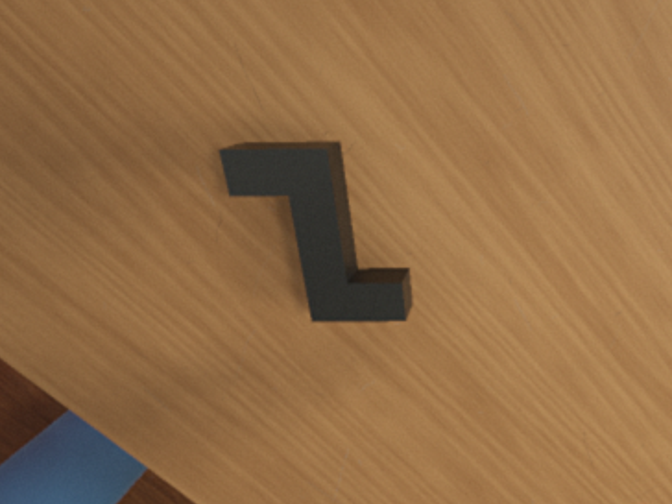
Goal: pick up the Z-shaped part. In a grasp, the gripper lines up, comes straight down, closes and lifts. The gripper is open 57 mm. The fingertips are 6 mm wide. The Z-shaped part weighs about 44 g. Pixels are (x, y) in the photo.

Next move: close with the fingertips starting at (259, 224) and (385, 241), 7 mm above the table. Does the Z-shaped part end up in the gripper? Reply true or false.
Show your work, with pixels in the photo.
Way in: clear.
The fingers overlap it by 12 mm from their tips.
Width at the pads: 19 mm
Once gripped, the pads press on it about 10° from head-on.
Weight: about 44 g
Center of mass: (325, 234), 1 mm horizontally from the middle of where it's gripped
The pads can hold that.
Answer: true
